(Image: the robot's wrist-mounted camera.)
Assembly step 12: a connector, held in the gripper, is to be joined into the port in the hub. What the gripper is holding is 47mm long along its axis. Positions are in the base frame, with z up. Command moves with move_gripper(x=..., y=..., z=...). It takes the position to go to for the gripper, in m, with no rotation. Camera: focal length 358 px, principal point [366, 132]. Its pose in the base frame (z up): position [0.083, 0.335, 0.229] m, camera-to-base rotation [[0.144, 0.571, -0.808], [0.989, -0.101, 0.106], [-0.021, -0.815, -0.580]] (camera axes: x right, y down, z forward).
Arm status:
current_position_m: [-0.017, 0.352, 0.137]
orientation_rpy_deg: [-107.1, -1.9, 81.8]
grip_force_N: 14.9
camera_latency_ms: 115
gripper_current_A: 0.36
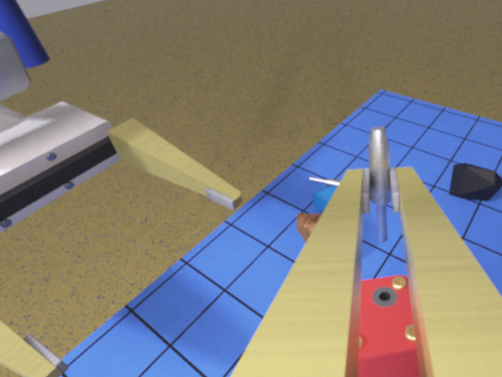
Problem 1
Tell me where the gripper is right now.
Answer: [-0.017, 0.352, 0.137]
